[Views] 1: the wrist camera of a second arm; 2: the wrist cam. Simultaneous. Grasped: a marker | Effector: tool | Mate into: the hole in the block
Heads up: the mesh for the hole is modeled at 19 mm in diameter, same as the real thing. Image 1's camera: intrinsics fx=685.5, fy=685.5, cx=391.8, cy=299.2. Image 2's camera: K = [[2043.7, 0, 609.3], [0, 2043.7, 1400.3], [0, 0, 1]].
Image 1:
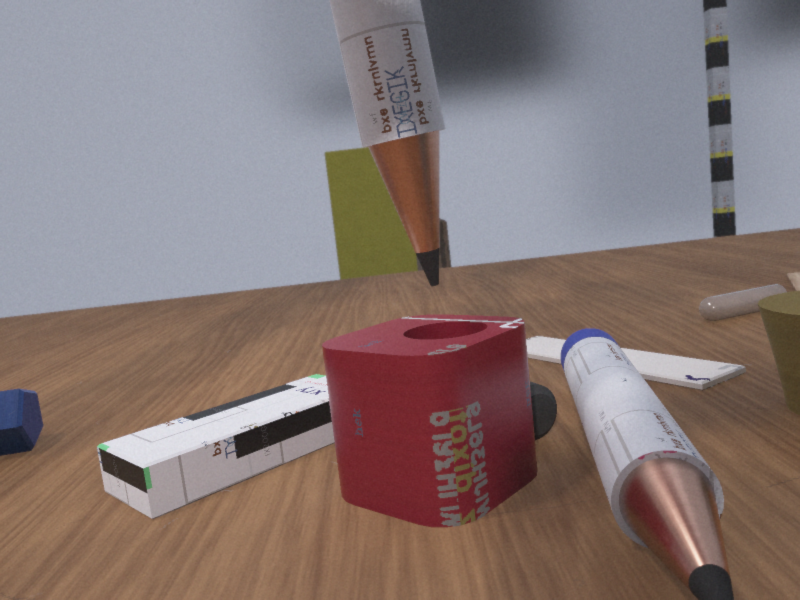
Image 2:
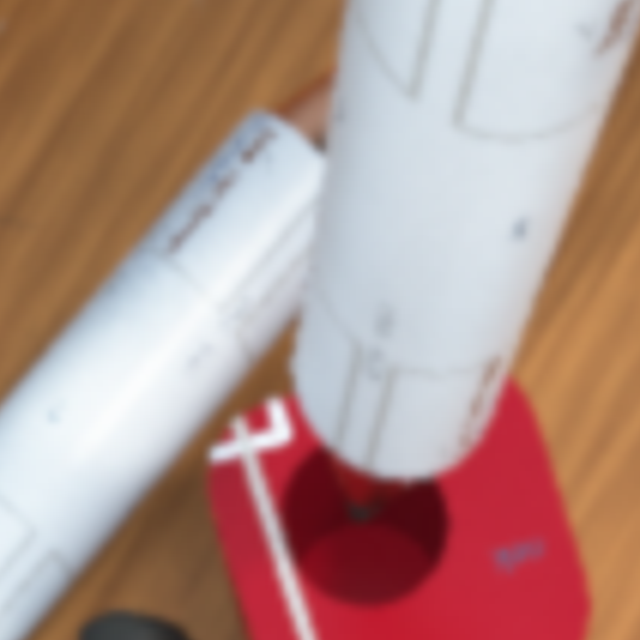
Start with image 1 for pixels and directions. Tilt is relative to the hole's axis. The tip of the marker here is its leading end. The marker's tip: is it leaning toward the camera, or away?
away

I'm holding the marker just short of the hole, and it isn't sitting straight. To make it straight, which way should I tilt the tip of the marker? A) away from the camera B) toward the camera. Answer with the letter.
B

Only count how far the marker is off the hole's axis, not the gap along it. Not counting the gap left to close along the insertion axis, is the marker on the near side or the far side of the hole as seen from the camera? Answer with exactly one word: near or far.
far

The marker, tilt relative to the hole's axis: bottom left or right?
right

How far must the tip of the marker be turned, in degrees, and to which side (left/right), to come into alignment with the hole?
5.8 degrees, left

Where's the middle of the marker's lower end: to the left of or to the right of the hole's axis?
left

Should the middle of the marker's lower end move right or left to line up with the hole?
right
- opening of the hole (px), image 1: (445,329)
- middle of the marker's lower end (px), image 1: (434,285)
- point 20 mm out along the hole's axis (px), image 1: (435,241)
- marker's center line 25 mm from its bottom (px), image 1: (411,175)
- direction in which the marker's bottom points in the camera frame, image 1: [0.21, 0.96, 0.20]
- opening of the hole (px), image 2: (364,520)
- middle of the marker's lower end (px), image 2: (359,512)
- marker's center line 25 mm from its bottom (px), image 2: (385,413)
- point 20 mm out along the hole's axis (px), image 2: (360,446)
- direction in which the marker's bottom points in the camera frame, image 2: [-0.22, -0.05, 0.97]
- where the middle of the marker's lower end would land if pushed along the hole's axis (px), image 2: (361,546)
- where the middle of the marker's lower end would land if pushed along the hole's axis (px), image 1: (439,328)

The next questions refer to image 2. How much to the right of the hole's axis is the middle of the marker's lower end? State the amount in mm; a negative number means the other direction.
-0.5
